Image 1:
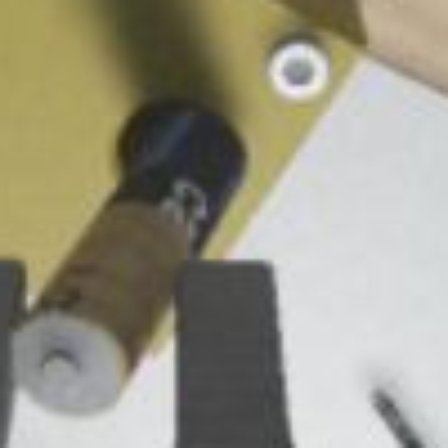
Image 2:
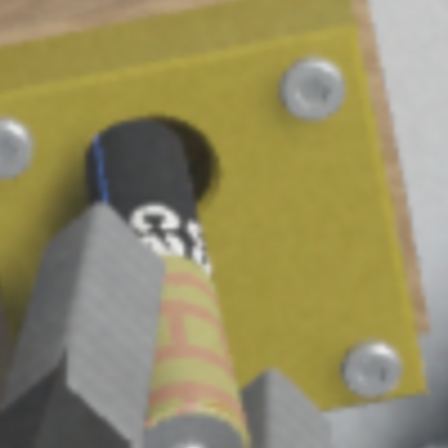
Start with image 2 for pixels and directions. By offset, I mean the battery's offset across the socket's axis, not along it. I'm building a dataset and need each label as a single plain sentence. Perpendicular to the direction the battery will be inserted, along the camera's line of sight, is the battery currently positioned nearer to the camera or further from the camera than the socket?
It is positioned nearer to the camera.

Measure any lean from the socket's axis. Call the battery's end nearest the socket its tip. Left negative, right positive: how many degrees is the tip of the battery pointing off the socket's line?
-11.7°

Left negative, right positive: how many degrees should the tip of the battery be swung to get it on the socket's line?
11.7°

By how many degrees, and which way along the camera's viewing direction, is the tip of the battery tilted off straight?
9.3° toward the camera

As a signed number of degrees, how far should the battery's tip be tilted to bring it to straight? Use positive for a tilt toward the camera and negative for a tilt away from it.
-9.3°

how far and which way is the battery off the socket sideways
2.7 mm left

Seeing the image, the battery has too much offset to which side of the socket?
The left
